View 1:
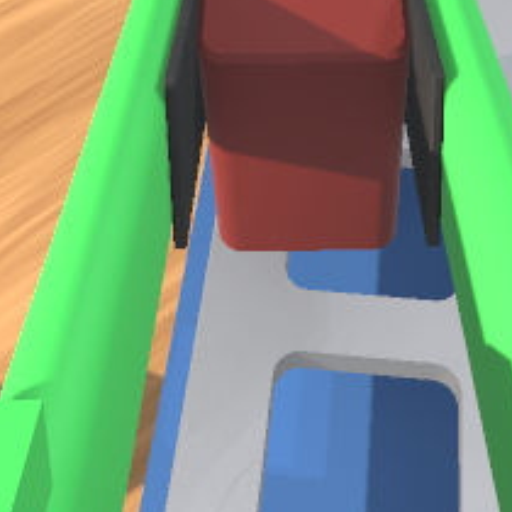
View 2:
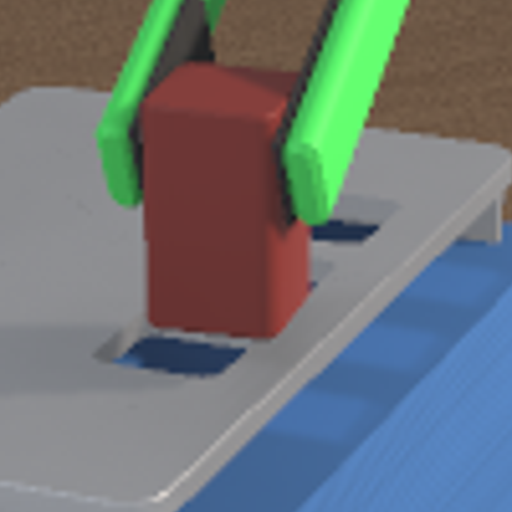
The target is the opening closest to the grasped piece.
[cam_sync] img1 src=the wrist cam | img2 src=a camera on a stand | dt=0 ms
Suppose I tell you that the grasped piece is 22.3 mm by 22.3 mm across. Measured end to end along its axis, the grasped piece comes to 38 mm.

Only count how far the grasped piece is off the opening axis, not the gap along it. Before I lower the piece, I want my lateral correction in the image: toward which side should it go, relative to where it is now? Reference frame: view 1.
The right.
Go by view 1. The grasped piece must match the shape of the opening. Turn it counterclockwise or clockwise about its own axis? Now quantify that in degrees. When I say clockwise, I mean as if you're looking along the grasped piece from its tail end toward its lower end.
6° clockwise
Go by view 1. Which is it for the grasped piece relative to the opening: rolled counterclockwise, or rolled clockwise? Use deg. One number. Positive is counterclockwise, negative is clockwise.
6
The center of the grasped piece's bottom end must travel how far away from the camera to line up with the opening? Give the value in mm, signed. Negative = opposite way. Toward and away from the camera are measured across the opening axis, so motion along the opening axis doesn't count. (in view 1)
-1.0
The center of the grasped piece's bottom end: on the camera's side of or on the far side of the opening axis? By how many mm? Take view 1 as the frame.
1.0 mm to the far side
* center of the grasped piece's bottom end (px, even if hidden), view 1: (306, 176)
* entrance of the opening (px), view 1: (375, 217)
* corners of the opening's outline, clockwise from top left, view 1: (299, 141), (459, 152), (461, 303), (282, 287)
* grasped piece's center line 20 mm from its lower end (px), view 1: (304, 81)
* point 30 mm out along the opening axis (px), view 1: (383, 77)
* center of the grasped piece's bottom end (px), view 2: (229, 310)
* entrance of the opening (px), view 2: (179, 343)
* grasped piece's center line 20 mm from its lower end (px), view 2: (227, 194)
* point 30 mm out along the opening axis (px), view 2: (175, 171)
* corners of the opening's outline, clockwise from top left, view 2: (86, 359), (145, 308), (271, 328), (214, 380)
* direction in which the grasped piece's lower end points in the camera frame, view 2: [0.00, 0.93, 0.37]
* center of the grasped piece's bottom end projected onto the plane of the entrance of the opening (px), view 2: (230, 353)
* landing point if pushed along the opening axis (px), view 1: (307, 208)
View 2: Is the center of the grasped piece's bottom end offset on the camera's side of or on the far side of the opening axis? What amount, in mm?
4.3 mm to the camera's side
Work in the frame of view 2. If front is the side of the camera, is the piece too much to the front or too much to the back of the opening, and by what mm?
Too much to the front, 4.3 mm.
